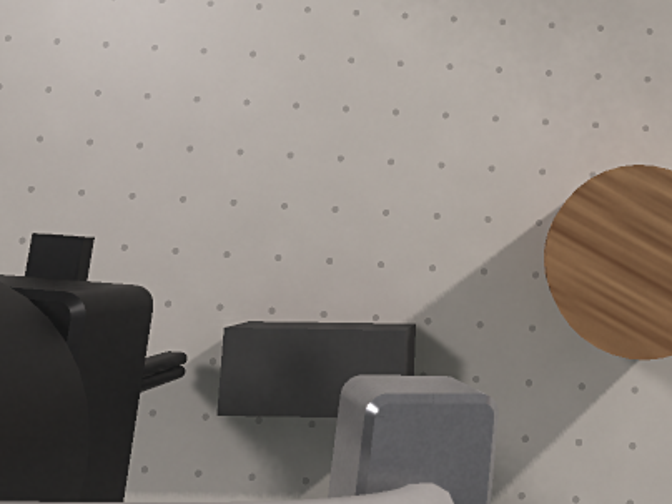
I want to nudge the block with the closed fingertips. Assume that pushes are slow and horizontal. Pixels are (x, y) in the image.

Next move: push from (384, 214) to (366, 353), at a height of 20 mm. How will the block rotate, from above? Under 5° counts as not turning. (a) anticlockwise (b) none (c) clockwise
c
